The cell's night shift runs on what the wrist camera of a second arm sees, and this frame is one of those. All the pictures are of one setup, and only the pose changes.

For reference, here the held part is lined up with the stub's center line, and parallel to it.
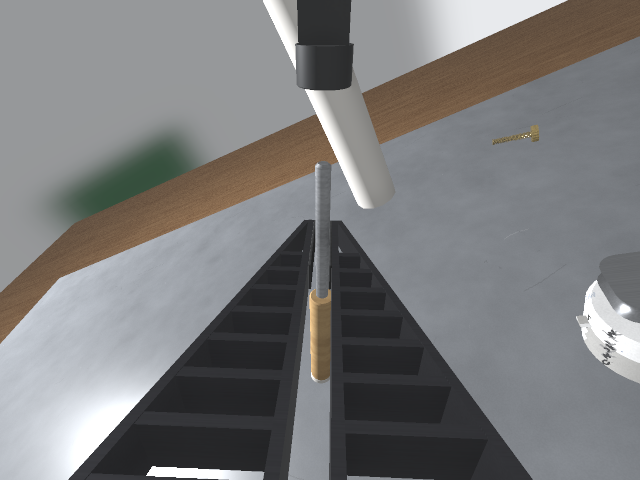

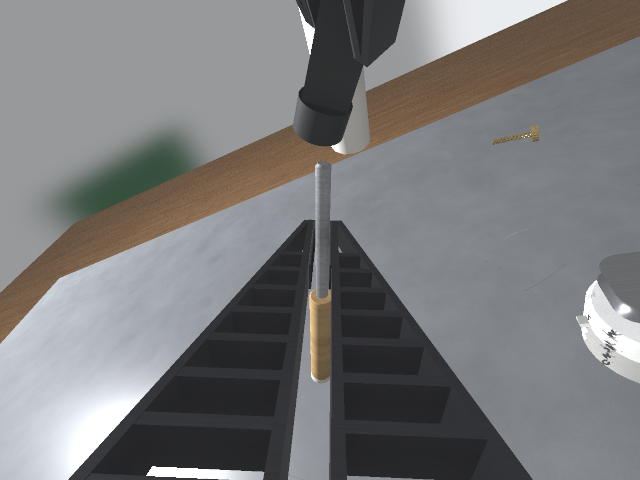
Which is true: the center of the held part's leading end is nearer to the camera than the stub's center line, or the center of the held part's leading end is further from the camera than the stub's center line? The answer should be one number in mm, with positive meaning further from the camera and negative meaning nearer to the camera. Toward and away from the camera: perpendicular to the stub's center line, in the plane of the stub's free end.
-1.6

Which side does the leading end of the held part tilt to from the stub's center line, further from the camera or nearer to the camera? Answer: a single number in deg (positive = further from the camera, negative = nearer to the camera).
17

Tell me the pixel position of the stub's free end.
[323, 163]

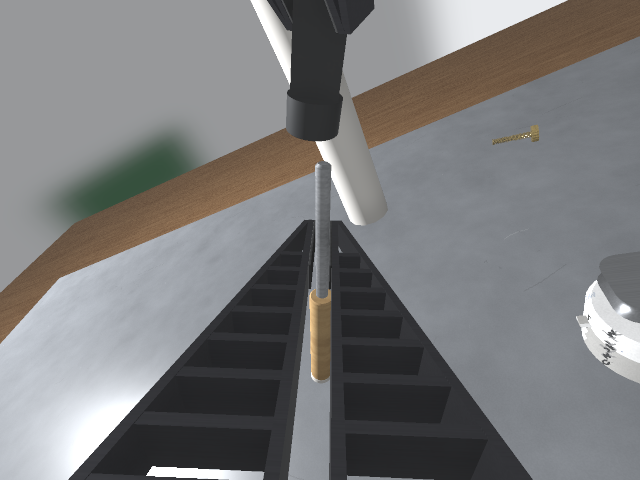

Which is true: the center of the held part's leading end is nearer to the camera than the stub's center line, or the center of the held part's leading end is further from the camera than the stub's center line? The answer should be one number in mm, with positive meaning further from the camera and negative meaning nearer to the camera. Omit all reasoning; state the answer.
-3.4

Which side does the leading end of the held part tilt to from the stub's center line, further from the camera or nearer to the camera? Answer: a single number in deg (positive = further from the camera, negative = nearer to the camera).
6

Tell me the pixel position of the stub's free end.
[323, 163]

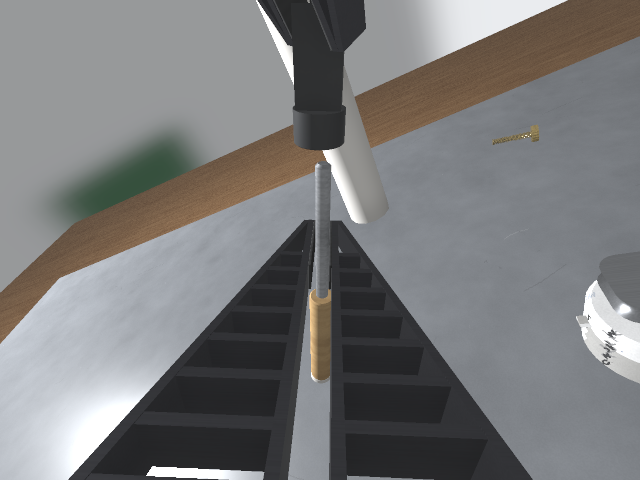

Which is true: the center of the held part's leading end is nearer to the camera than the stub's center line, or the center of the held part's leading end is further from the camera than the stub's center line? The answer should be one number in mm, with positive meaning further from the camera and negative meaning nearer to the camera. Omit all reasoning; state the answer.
-1.4

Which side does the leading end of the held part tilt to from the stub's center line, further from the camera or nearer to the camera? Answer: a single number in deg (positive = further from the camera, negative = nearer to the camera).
0

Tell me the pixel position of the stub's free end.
[323, 163]

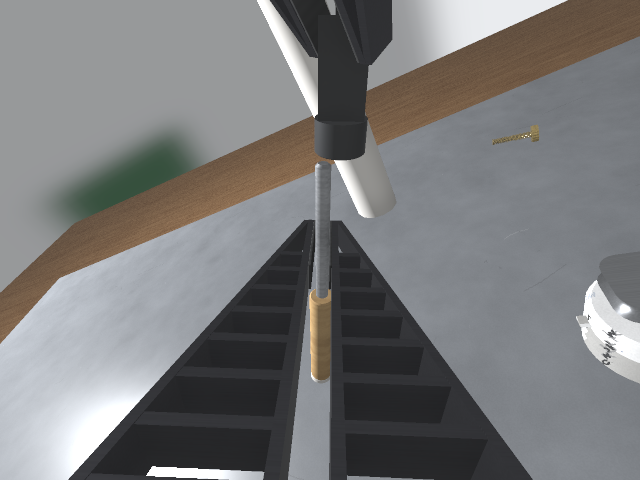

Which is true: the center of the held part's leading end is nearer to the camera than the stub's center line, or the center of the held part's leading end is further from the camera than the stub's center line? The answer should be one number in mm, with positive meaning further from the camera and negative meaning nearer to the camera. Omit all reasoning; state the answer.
-3.0

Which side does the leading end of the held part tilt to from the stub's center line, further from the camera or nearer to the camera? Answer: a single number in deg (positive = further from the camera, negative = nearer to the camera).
0

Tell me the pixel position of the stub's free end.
[323, 163]

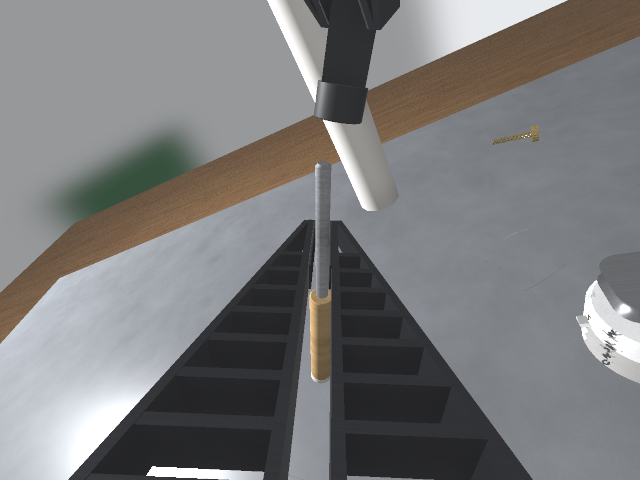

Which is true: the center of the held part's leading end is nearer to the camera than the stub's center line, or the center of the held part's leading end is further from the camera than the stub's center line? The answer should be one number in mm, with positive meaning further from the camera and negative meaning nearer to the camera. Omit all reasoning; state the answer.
6.6

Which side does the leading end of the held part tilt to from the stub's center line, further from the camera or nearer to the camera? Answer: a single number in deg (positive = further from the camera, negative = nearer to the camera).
-7

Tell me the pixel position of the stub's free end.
[323, 163]

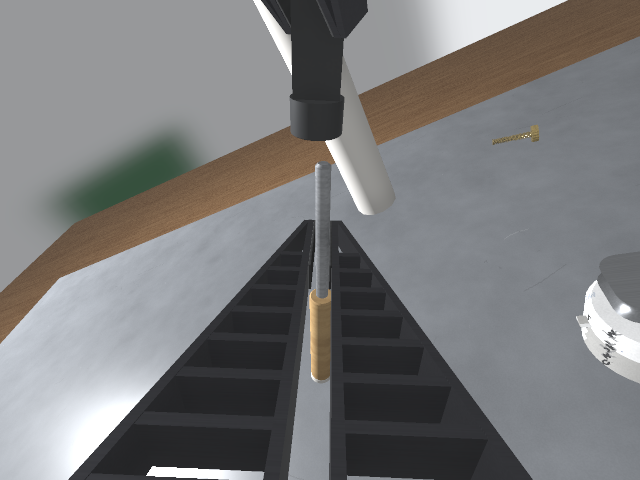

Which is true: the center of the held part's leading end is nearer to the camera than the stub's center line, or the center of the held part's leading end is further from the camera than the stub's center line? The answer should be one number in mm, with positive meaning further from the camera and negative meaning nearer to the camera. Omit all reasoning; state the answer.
-2.0

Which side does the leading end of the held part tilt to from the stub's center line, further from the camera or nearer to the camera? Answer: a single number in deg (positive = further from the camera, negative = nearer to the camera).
1

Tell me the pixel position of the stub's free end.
[323, 163]

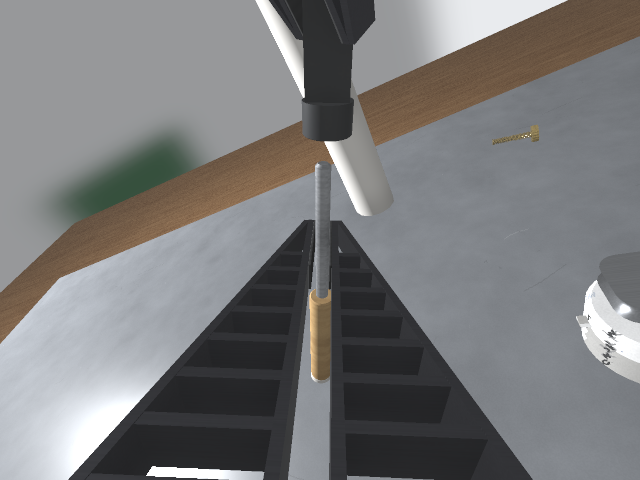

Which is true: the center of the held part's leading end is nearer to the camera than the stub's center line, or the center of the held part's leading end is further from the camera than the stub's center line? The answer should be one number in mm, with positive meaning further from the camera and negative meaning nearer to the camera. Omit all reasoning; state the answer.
2.1

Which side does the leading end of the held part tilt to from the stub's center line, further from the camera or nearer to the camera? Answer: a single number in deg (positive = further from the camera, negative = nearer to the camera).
0

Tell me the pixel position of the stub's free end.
[323, 163]
